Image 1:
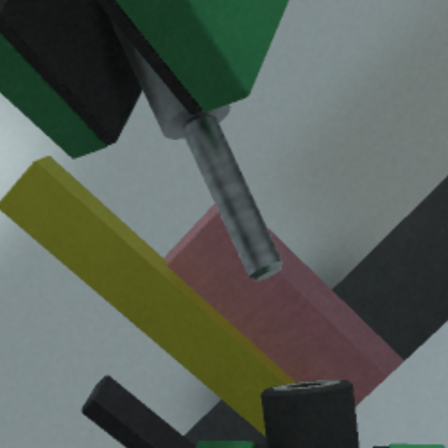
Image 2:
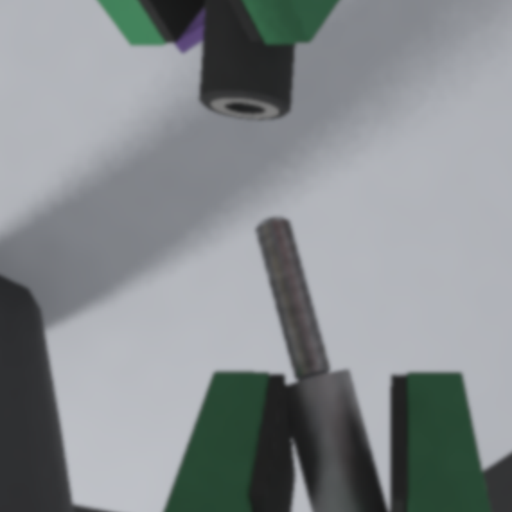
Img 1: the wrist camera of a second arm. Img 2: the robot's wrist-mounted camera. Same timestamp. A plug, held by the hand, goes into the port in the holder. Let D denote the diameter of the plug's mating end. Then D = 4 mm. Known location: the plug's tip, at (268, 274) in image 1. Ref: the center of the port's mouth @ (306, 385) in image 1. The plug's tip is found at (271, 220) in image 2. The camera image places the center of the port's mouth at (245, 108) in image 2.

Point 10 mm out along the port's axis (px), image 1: (296, 291)
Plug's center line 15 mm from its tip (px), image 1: (209, 146)
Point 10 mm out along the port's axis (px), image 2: (239, 199)
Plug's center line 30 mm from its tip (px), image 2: (344, 488)
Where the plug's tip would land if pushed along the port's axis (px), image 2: (278, 111)
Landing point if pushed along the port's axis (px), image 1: (281, 386)
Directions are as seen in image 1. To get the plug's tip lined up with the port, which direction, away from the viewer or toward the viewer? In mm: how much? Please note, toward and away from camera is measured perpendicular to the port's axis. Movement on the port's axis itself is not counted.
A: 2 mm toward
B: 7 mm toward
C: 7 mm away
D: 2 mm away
A
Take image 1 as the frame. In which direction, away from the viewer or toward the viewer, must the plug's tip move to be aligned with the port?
Toward
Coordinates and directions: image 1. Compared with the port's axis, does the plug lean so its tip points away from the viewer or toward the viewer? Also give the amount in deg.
Toward, 8 degrees
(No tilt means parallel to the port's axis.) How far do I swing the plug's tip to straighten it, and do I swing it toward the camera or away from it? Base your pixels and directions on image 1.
8°, away from the camera
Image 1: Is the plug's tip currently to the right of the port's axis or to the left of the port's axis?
Left
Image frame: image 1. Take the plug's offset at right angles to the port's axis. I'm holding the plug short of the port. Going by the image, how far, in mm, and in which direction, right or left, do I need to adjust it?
3 mm, right
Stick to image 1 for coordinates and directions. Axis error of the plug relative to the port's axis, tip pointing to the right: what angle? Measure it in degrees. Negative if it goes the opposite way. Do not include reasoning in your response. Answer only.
+18
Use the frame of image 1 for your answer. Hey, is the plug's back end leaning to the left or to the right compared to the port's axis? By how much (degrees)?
Left, 18 degrees
